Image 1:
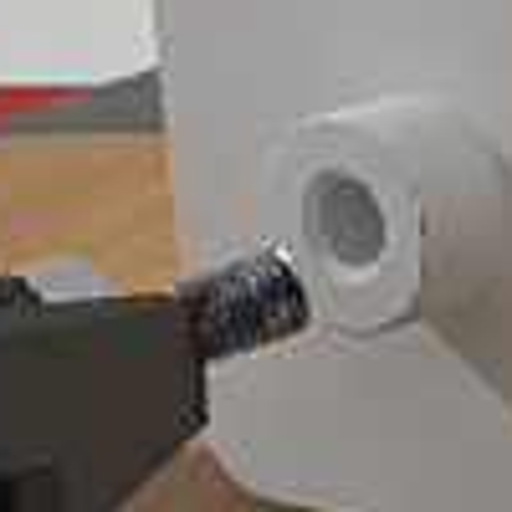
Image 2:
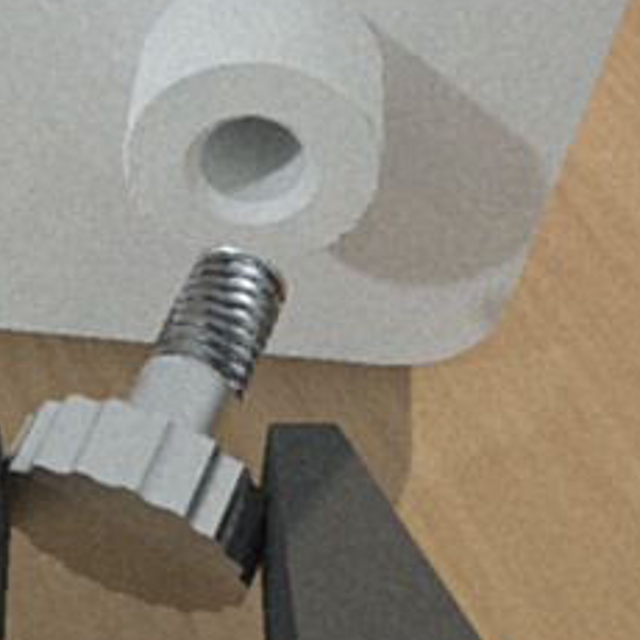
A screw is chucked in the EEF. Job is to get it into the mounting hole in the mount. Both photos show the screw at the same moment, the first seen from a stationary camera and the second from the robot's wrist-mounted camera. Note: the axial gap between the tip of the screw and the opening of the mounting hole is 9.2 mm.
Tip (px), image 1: (289, 290)
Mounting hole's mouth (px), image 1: (342, 226)
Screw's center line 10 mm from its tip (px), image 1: (211, 317)
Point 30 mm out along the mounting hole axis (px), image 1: (142, 286)
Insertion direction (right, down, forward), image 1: [0.73, -0.24, 0.64]
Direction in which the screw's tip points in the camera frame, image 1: [0.87, -0.31, 0.39]
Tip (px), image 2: (242, 277)
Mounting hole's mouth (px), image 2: (251, 171)
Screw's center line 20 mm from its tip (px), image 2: (165, 443)
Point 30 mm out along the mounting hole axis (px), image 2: (227, 412)
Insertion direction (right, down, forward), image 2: [0.11, -0.83, 0.54]
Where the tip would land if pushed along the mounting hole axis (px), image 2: (248, 212)
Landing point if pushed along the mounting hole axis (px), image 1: (347, 271)

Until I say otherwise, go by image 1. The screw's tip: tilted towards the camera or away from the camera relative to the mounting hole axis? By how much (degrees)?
Towards, 17°

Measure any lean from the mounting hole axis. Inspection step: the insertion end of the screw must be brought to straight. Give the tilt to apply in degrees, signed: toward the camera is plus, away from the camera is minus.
-17°

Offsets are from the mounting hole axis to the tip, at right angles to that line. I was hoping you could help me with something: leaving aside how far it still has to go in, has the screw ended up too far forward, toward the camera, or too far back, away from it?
back

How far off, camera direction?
1.4 mm too far from the camera.
